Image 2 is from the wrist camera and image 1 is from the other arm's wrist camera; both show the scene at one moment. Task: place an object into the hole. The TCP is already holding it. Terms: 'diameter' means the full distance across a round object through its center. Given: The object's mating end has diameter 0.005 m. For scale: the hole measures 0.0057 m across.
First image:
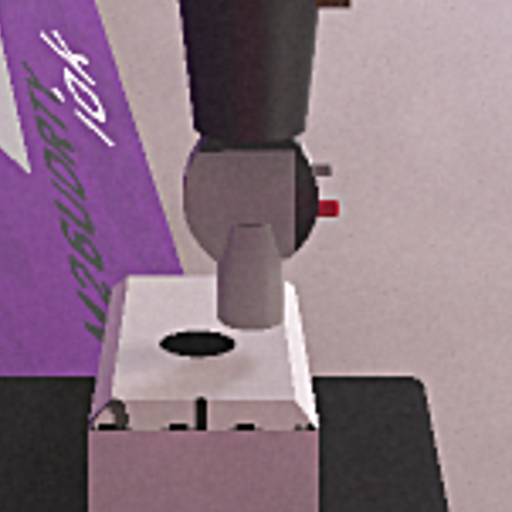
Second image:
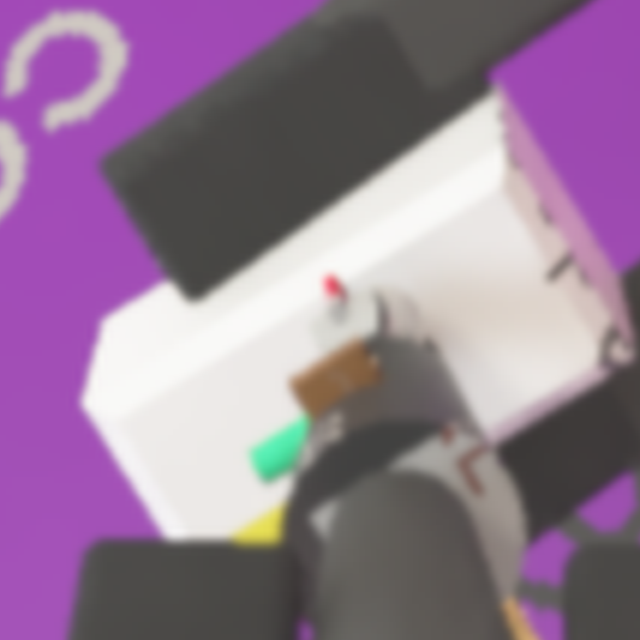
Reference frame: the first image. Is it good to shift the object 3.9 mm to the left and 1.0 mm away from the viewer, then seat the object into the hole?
No. Tilt the object's rear end 2 deg away from the viewer, pivoting on its tip. Then make that move, and guide it straight in.
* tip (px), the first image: (250, 318)
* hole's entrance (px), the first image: (197, 343)
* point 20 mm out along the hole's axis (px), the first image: (197, 75)
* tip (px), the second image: (380, 323)
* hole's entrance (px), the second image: (399, 372)
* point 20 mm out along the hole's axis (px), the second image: (400, 506)
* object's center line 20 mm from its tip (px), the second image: (392, 447)
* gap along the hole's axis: 2.2 mm
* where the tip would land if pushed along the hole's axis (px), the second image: (380, 310)
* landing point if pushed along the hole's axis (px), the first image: (250, 348)
